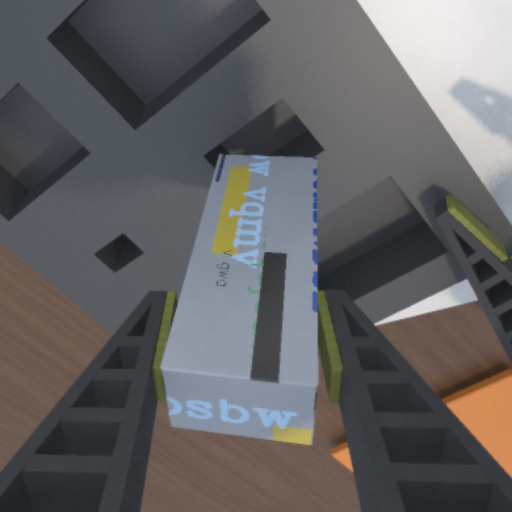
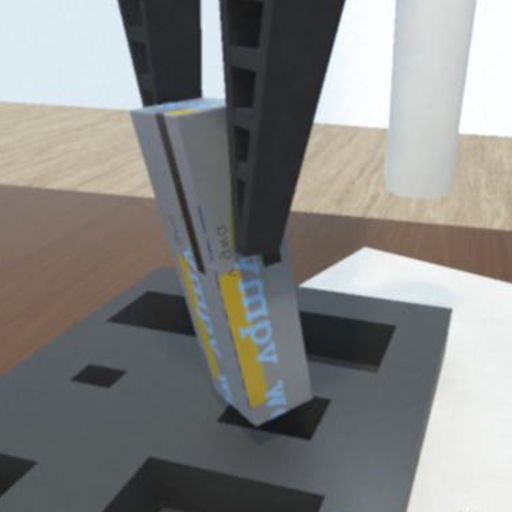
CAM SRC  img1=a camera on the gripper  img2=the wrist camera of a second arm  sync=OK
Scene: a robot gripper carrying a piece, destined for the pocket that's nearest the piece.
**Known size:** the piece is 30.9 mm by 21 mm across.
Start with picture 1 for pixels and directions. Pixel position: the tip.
(267, 182)
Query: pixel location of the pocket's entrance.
(263, 153)
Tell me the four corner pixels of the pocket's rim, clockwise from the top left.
(202, 156), (282, 97), (324, 150), (245, 202)
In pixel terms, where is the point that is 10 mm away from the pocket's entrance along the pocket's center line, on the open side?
(263, 166)
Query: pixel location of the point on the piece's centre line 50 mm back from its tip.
(253, 292)
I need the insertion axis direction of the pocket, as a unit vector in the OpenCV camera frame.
[0.09, -0.51, 0.86]
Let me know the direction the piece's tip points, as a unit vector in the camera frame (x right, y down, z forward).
[0.18, -0.58, 0.80]
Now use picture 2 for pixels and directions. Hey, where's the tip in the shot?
(260, 393)
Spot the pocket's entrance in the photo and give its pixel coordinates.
(275, 410)
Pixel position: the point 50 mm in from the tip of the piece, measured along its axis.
(225, 242)
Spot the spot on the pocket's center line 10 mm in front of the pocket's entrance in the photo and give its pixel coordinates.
(274, 386)
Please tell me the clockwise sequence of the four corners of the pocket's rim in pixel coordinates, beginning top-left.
(245, 383), (331, 399), (310, 440), (216, 421)
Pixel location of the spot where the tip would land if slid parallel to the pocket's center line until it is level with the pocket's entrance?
(263, 417)
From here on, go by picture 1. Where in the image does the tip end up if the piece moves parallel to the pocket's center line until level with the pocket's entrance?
(266, 167)
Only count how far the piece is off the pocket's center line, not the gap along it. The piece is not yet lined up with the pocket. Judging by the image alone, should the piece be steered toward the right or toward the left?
Toward the left
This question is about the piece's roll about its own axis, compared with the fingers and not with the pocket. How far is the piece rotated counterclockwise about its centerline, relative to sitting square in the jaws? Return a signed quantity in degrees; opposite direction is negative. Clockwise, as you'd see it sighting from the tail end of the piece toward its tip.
0
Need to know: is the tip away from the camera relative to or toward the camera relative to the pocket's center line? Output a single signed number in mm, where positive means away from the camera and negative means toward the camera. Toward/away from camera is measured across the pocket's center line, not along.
5.8
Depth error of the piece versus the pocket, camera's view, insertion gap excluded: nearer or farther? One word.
farther
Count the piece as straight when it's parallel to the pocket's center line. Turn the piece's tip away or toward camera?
away
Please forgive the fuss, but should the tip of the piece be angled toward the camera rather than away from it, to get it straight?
No
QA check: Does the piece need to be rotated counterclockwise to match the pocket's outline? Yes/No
Yes
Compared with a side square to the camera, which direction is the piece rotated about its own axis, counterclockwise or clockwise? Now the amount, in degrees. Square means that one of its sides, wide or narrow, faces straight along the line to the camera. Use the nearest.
counterclockwise, 6°
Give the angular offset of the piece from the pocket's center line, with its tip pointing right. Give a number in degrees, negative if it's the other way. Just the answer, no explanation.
6
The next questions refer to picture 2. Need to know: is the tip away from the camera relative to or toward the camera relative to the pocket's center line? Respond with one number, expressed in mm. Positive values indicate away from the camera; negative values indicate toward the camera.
-3.7
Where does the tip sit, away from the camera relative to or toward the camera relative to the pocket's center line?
toward
